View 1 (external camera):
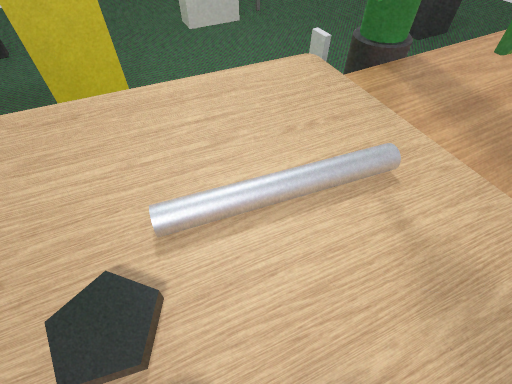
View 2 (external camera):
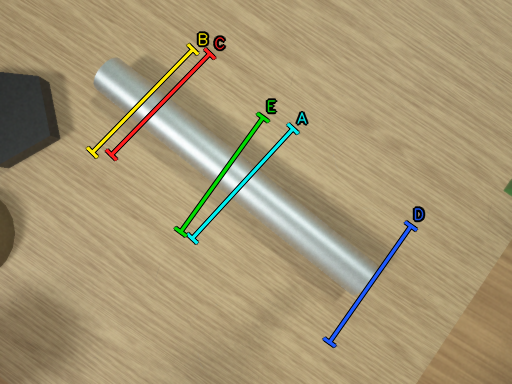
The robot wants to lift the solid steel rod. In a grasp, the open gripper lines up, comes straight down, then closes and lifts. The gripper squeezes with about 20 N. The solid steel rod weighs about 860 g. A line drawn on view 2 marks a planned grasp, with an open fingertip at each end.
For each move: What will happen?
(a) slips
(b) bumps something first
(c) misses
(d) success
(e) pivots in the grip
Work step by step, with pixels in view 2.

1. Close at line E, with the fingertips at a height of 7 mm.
Open fingertips: (180, 231) and (262, 117)
Way in: clear.
The fingers overlap it by 19 mm from their tips.
Width at the pads: 25 mm
Once gripped, the pads press on it head-on.
Weight: about 860 g
Center of mass: (234, 175), 8 mm horizontally from the middle of where it's gripped
The pads can hold that.
Answer: d
